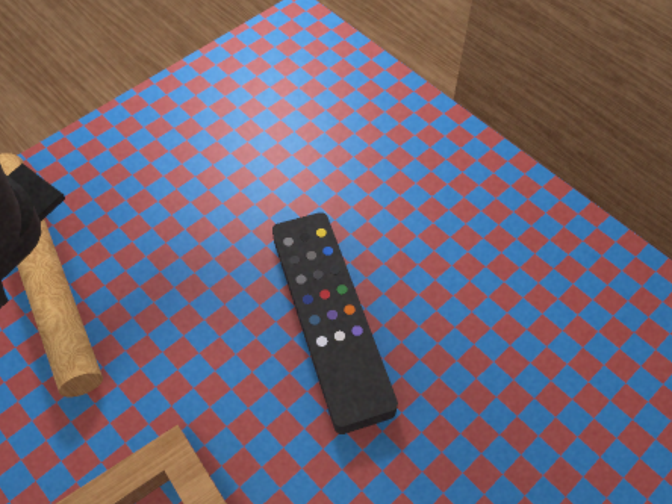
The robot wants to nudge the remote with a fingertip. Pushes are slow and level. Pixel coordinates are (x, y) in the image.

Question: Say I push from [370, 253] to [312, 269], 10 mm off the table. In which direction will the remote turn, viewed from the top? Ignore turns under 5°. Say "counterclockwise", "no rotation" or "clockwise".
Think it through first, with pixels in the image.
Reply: In the image, it goes mostly left.
The center of mass is at [330, 315].
The push's line passes above the center of mass.
Pushing left, above the center of mass, turns it counterclockwise.
Answer: counterclockwise
